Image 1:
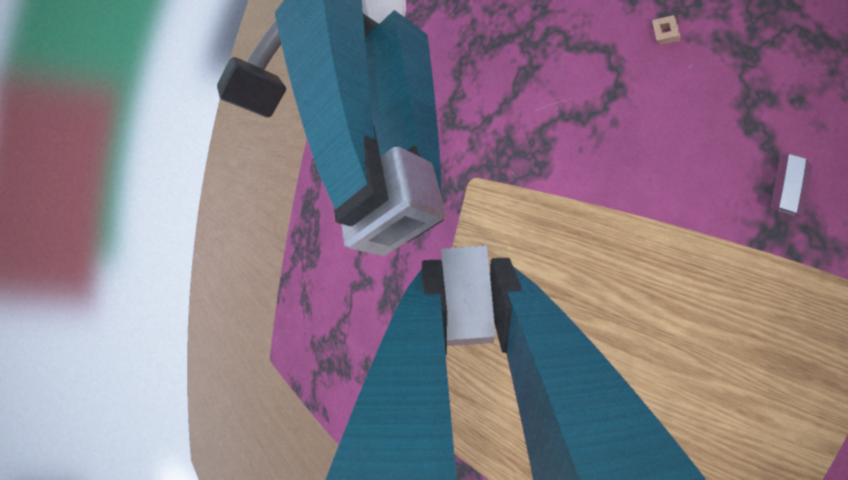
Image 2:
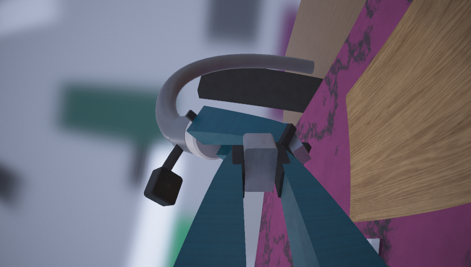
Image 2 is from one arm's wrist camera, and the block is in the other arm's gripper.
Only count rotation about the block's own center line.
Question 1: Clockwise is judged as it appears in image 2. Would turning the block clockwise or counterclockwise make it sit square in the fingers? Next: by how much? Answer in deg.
counterclockwise, 6°
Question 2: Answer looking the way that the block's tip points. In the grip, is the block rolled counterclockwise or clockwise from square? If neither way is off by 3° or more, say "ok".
counterclockwise
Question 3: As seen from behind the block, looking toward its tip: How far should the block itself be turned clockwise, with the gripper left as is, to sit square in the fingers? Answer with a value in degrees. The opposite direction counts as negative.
6
